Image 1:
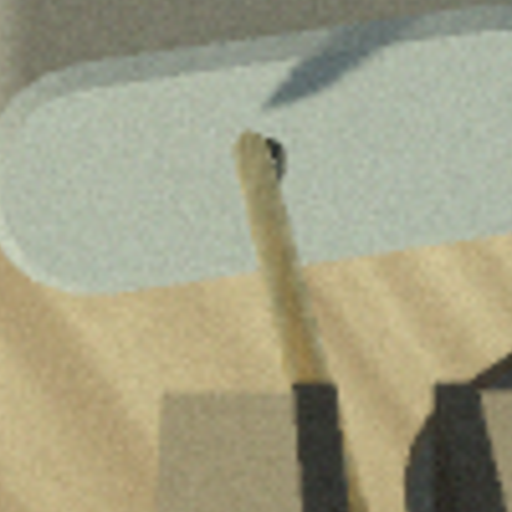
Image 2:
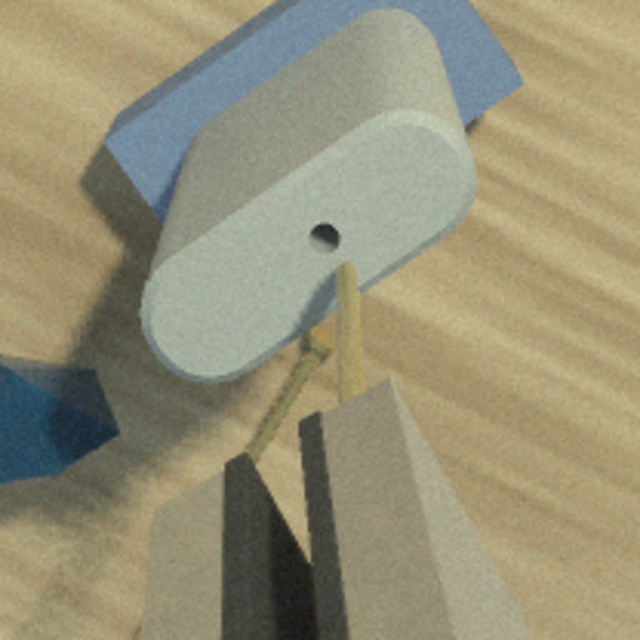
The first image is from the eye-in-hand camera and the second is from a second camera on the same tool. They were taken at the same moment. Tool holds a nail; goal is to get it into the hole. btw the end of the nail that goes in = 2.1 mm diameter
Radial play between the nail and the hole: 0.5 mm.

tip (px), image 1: (246, 131)
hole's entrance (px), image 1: (262, 162)
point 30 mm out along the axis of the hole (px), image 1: (323, 397)
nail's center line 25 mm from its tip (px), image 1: (292, 314)
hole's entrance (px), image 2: (324, 238)
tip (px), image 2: (346, 260)
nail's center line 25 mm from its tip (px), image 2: (351, 383)
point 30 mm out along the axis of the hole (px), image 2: (324, 383)
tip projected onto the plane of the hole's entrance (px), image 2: (346, 254)
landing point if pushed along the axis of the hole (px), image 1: (243, 122)
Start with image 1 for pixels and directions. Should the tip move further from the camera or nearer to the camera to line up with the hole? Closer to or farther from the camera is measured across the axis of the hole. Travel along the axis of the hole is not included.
further
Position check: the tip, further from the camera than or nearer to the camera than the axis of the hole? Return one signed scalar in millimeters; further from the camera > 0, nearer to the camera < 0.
-3
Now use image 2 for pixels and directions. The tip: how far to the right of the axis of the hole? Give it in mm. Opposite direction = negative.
2
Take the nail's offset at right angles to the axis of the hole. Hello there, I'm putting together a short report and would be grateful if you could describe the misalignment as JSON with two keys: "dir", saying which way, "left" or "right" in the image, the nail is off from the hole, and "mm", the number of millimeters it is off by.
{"dir": "right", "mm": 2}
